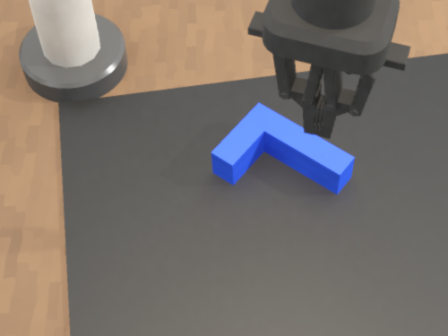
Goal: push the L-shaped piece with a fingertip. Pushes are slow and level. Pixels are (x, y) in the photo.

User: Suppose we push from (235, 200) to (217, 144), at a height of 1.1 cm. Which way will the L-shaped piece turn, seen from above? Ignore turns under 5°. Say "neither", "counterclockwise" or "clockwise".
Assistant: clockwise
